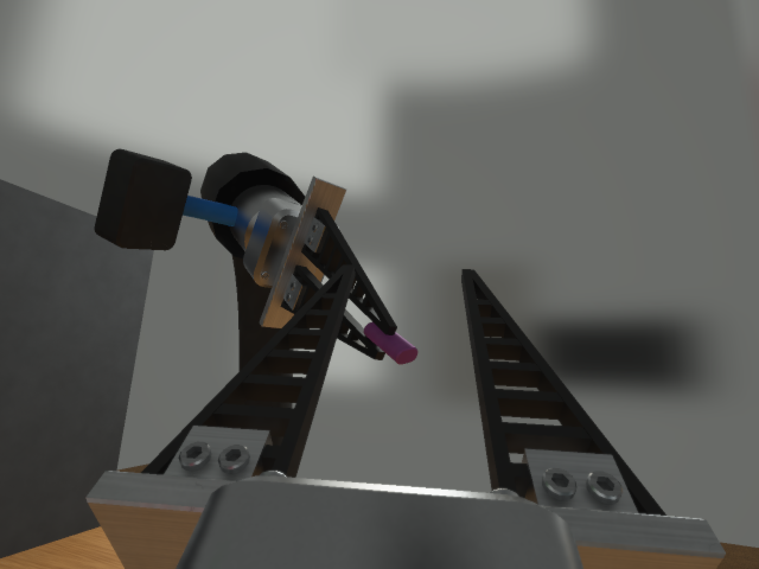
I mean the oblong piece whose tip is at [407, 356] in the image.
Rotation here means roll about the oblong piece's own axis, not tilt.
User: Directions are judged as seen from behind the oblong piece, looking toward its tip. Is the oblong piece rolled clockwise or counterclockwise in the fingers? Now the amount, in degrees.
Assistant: clockwise, 18°
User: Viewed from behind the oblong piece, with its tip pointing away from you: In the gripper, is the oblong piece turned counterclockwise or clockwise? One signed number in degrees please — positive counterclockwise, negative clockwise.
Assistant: -18
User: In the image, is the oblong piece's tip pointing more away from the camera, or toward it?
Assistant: toward
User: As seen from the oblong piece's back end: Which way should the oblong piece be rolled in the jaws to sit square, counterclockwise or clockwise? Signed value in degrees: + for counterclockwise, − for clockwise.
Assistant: 18
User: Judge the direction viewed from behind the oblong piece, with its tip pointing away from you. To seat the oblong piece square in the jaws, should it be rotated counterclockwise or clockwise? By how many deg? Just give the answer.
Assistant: counterclockwise, 18°
